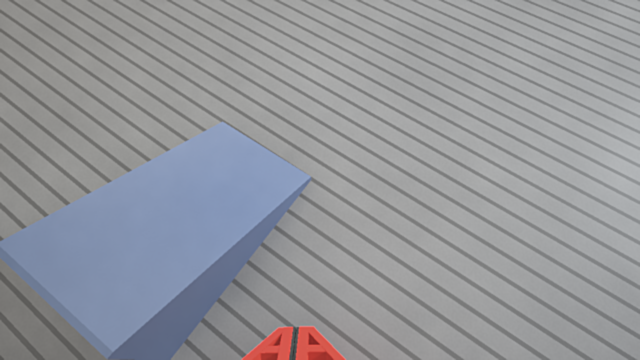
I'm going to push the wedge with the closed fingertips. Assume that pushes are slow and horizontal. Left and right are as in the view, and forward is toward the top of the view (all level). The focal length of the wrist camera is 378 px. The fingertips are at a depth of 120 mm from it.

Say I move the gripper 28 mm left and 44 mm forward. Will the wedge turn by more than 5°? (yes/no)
yes

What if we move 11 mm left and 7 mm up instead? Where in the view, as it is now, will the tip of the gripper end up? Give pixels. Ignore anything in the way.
[257, 339]
